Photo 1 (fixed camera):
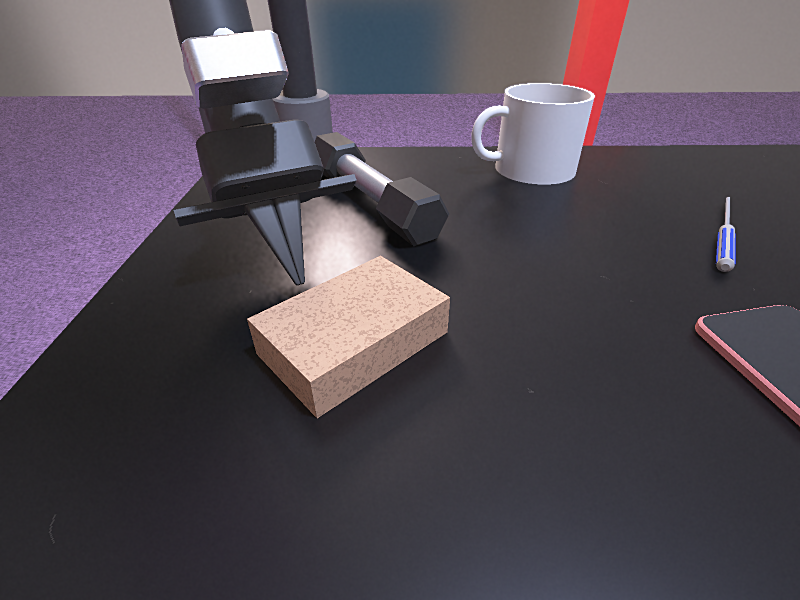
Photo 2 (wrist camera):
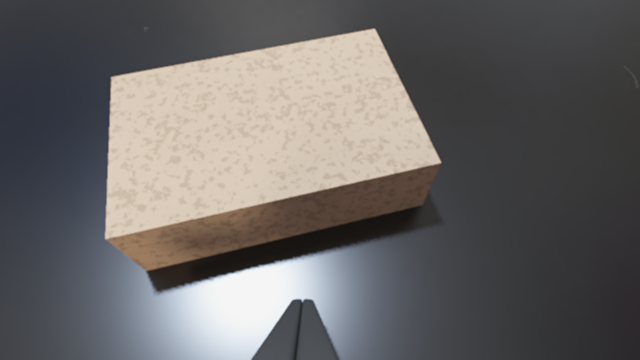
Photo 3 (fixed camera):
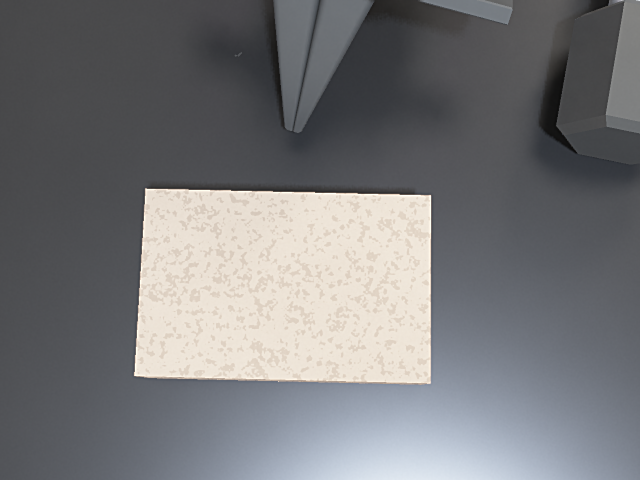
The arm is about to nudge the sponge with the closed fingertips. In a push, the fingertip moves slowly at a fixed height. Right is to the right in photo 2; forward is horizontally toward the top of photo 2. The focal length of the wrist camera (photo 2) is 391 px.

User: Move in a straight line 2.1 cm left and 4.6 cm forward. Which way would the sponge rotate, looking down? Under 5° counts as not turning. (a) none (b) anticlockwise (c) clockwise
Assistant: c

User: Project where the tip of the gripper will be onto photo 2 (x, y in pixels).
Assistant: (246, 171)

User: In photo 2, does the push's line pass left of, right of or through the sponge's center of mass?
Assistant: Left of it

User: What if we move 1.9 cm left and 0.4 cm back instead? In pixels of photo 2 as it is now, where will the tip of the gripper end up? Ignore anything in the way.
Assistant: (237, 316)

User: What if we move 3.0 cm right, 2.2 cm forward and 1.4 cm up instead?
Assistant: (405, 214)

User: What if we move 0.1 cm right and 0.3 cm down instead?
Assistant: (308, 305)
